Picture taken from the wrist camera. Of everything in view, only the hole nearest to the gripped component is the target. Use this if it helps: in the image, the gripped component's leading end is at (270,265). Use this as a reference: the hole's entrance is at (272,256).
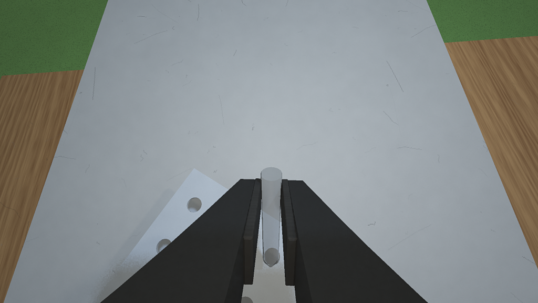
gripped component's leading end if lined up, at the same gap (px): (272,259)
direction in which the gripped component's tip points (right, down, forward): [-0.01, 0.84, 0.55]
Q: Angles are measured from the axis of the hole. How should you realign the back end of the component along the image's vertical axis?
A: Tilt it down
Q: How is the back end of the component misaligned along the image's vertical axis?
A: Tilted up
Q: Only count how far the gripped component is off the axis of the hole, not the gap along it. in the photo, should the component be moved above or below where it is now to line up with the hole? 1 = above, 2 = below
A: 1
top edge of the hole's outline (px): (272,247)
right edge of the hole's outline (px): (280,256)
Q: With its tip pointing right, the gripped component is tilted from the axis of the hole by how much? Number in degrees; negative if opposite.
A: 0
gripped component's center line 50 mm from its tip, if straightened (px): (270,285)
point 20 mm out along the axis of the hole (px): (272,259)
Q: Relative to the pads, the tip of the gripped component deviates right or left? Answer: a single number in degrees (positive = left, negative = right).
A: -1
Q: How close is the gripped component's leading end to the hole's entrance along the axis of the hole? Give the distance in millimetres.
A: Hard to tell from nearly end-on: probably 9 to 24 mm. A look from the side would help.
